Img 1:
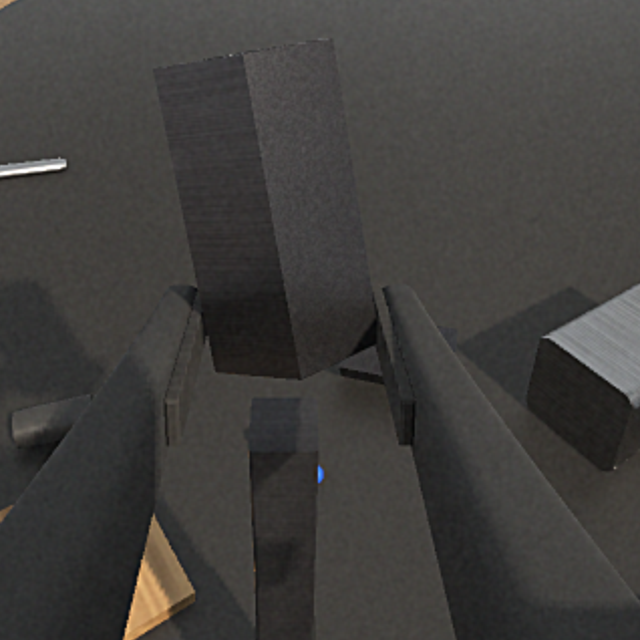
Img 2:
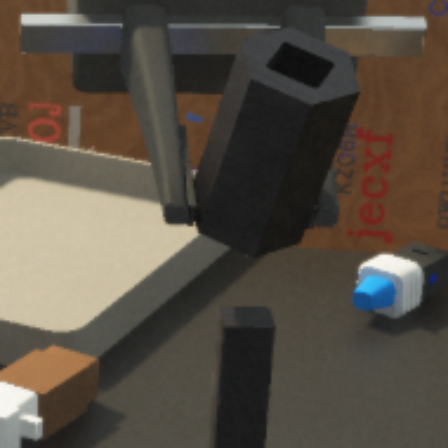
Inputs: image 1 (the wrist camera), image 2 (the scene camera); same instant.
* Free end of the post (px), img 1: (283, 423)
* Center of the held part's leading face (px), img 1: (295, 339)
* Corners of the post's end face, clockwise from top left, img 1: (251, 397), (316, 397), (319, 451), (248, 451)
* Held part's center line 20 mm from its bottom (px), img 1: (274, 223)
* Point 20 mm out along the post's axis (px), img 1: (283, 343)
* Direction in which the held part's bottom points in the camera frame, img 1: [0.17, 0.97, 0.19]
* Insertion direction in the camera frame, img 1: [0.00, 0.86, 0.51]
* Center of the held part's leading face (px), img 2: (244, 218)
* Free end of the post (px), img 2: (246, 316)
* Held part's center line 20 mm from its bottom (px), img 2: (267, 155)
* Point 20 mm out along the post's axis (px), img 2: (252, 241)
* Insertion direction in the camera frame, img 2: [0.01, 0.92, 0.40]
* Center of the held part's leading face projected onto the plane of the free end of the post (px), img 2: (237, 310)
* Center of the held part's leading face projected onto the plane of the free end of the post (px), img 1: (294, 439)
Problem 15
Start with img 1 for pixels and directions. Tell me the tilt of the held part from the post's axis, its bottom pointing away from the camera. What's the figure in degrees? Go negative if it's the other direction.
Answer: -19.2
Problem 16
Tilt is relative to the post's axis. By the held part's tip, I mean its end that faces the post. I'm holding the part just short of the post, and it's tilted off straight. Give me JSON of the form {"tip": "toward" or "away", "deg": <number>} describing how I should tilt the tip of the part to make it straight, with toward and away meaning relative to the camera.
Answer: {"tip": "away", "deg": 19.2}
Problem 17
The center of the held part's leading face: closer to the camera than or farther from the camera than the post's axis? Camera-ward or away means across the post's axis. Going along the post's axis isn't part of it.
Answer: Closer
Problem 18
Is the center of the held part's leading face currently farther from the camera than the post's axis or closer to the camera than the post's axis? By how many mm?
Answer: 4 mm closer
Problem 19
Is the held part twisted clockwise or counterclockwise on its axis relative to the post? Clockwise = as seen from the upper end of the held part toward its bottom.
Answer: Clockwise
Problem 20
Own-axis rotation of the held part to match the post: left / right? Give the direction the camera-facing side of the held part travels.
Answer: Right
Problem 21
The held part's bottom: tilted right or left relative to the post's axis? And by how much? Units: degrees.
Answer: 9.6 deg right
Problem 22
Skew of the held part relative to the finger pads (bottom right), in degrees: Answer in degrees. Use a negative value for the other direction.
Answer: 9.6
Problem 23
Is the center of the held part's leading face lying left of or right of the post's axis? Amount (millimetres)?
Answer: 2 mm right
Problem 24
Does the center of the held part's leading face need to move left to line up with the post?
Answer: Yes
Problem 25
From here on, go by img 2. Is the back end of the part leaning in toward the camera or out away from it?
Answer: toward
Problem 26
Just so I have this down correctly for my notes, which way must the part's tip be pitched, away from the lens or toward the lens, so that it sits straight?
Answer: Toward
